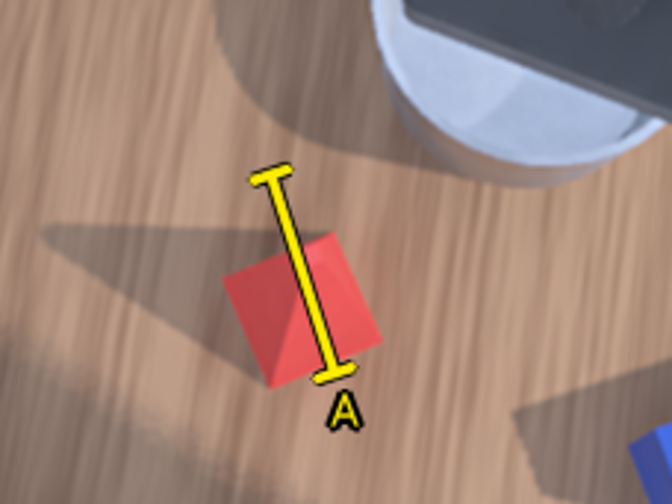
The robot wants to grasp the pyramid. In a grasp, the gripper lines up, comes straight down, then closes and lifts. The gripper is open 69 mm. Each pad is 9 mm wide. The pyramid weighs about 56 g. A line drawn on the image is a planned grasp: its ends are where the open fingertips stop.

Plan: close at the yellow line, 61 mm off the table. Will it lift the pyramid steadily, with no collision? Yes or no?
Yes
